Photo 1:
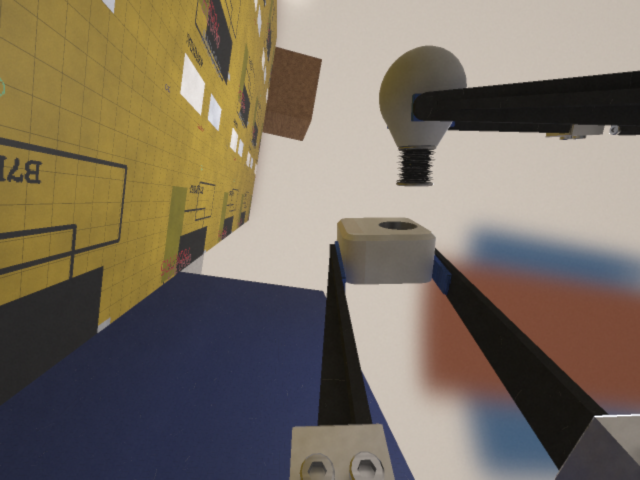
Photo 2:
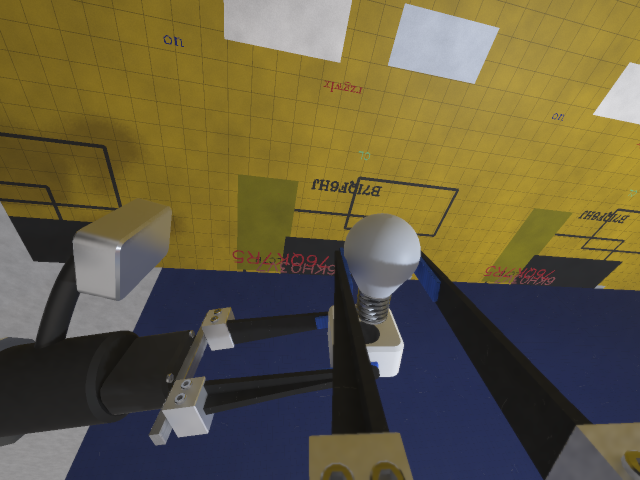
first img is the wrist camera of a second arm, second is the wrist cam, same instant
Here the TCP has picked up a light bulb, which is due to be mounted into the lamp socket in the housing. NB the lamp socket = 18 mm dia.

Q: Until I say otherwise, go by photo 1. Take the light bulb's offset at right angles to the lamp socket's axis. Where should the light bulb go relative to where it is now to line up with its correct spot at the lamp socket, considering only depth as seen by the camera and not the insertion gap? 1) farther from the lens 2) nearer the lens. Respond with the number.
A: 2
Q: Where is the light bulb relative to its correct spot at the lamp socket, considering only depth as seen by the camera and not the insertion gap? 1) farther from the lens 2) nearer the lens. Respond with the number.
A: 1
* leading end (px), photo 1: (414, 185)
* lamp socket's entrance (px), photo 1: (397, 225)
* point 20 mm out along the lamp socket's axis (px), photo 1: (400, 182)
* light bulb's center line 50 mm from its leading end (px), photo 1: (422, 63)
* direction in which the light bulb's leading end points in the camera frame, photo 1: [0.01, 0.97, 0.25]
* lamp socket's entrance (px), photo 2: (364, 332)
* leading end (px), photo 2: (371, 314)
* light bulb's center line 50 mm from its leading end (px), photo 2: (384, 226)
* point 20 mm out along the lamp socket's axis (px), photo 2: (367, 304)
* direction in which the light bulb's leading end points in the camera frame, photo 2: [-0.05, 0.90, 0.43]
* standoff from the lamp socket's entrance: 18.6 mm
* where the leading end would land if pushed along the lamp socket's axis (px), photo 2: (367, 340)
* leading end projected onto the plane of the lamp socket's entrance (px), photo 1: (410, 224)
